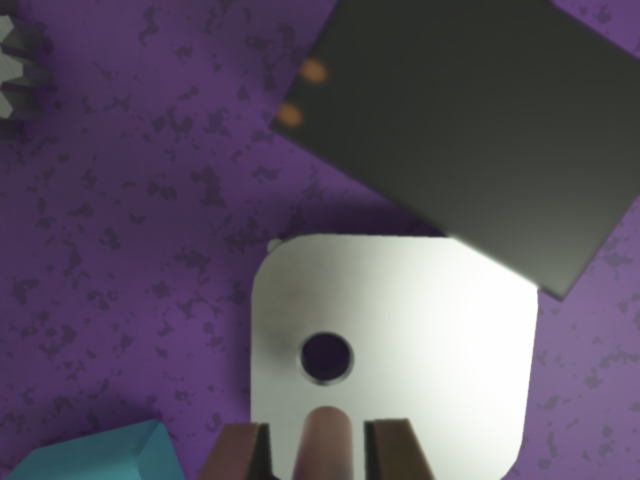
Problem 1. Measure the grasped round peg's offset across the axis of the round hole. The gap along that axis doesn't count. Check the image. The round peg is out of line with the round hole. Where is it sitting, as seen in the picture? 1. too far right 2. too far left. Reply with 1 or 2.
1
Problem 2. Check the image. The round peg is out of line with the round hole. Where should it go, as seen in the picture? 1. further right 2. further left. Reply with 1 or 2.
2
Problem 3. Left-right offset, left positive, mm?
-1.2 mm
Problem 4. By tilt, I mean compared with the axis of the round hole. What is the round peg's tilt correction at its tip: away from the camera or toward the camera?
The tip needs 7° toward the camera.
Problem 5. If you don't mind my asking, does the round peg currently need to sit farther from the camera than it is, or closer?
closer
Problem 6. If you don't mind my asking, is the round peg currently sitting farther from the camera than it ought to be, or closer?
farther
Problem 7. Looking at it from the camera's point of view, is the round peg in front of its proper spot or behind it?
behind
